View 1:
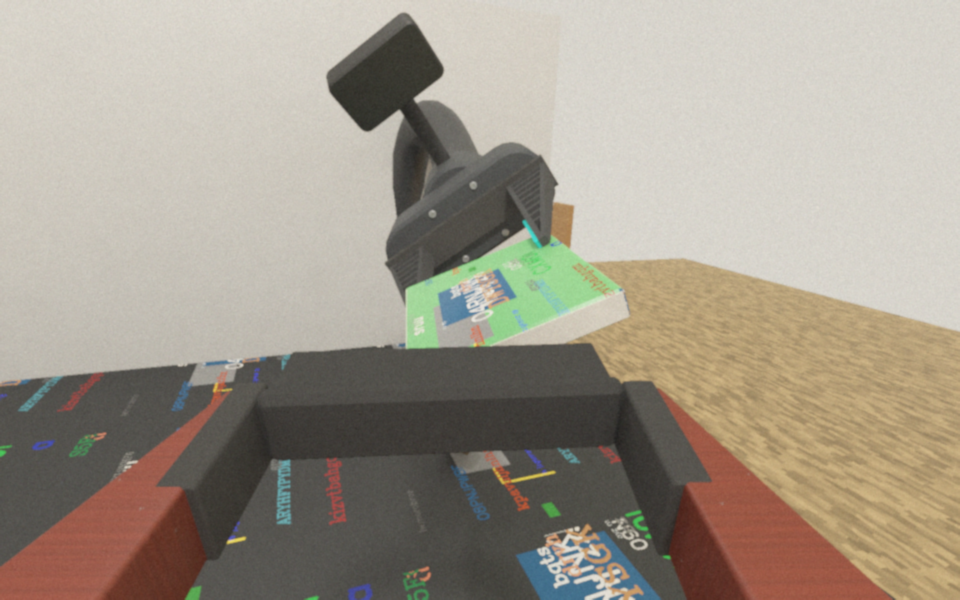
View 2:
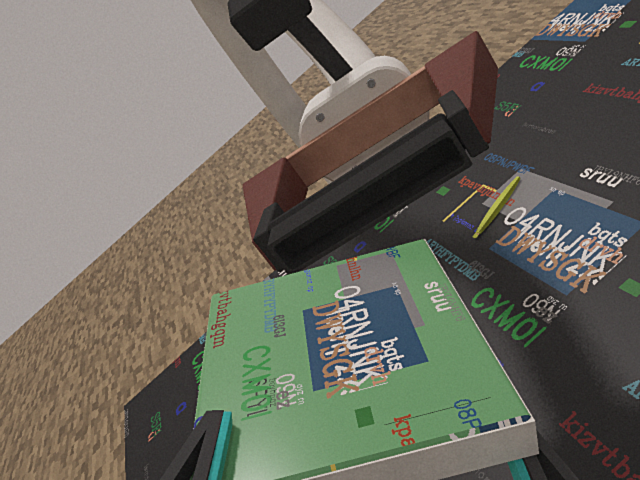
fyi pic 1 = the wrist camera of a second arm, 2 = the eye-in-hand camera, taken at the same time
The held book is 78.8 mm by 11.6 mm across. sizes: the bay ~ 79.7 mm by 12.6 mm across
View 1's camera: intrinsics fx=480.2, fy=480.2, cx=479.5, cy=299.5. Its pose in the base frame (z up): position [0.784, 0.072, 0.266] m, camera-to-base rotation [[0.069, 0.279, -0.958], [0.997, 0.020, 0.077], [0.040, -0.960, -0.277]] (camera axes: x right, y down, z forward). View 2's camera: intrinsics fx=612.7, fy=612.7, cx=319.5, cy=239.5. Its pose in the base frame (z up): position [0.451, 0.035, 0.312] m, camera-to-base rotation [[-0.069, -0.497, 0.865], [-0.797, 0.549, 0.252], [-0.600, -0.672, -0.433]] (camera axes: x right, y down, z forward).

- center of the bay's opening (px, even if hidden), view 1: [445, 372]
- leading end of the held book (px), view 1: [520, 347]
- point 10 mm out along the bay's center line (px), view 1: [445, 354]
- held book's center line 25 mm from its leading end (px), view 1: [506, 319]
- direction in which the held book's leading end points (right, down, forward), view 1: [0.14, 0.34, -0.93]
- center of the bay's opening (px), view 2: [366, 207]
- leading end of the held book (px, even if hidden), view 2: [321, 279]
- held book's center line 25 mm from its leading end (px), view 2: [328, 315]
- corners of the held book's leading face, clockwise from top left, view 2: [212, 295], [423, 239], [428, 263], [220, 317]
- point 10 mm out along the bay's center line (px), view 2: [367, 216]
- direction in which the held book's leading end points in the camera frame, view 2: [-0.09, -0.41, 0.91]
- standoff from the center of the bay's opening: 23.1 mm
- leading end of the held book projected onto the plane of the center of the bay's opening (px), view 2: [321, 252]
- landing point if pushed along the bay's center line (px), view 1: [531, 387]
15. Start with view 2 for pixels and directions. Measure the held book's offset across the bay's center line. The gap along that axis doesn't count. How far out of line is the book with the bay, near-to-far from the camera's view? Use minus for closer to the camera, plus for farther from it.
+17.9 mm
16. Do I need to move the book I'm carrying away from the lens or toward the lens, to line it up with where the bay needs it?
I need to move it toward the lens.
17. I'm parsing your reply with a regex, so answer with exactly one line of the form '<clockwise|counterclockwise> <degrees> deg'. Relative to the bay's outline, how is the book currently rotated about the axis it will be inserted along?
clockwise 20 deg
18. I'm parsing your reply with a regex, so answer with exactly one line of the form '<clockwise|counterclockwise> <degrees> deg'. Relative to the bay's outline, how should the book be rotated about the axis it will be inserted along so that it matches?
counterclockwise 20 deg
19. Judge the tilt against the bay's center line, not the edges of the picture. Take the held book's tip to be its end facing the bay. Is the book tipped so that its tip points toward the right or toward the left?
Its tip points toward the left.
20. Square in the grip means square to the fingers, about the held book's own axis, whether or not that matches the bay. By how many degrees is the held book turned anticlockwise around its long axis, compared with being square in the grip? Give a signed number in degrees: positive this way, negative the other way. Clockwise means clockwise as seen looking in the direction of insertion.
+14
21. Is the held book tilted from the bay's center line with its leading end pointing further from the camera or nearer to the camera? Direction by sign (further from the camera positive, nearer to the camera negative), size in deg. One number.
-1
